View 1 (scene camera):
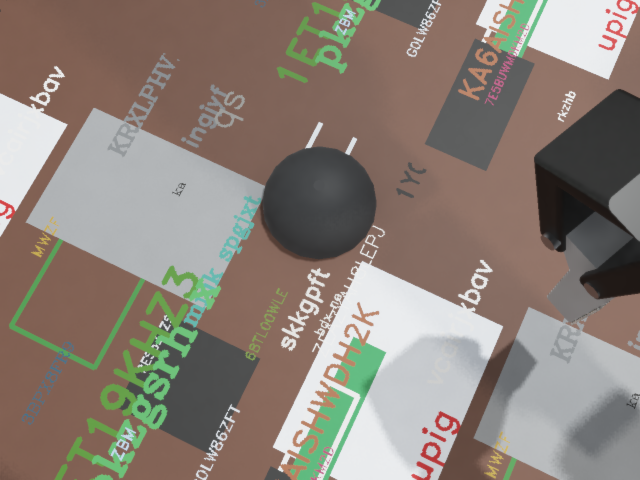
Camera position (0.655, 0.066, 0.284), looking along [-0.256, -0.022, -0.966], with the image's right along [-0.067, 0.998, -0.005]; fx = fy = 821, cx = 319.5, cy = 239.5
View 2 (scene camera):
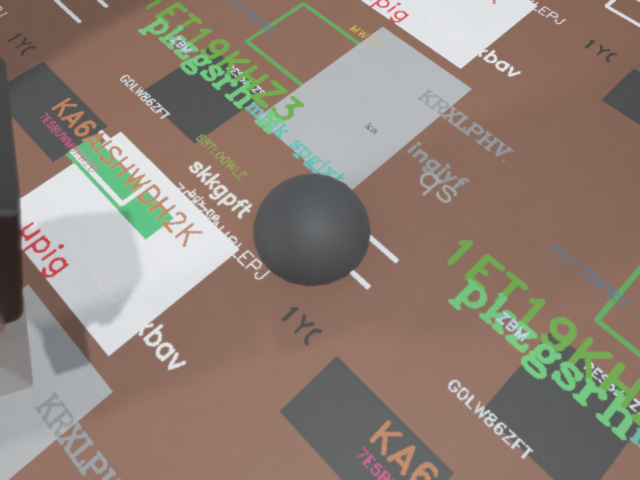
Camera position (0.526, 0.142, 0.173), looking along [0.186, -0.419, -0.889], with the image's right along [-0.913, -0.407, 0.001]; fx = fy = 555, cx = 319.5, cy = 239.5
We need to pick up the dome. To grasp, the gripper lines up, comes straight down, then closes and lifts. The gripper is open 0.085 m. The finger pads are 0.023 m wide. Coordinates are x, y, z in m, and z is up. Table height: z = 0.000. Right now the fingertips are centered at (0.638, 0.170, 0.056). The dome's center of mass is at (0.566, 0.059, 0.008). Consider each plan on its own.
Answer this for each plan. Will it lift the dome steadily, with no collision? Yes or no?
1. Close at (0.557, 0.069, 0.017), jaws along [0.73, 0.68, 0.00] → No
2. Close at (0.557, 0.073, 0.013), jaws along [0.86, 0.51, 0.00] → No
